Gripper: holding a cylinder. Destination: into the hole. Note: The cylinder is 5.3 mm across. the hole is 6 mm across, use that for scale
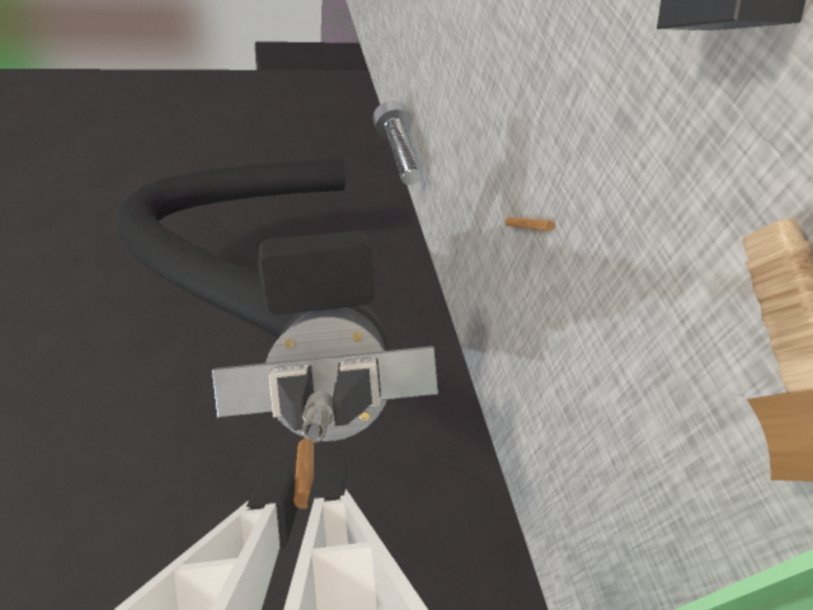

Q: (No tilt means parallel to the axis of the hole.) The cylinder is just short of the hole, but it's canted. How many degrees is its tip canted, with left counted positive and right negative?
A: +4.1°

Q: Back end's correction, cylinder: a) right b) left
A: b

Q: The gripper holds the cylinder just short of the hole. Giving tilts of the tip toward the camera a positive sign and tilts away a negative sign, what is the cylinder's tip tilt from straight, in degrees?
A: -1.7°

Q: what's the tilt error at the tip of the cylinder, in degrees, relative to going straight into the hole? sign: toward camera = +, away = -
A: -1.7°

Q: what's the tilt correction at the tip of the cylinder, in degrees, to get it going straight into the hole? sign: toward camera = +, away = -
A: +1.7°

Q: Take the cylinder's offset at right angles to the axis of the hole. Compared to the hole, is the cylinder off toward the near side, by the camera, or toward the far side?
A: Toward the far side, 3 mm.

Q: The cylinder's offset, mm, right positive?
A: -1 mm

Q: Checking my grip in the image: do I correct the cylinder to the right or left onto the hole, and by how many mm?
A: Right, 1 mm
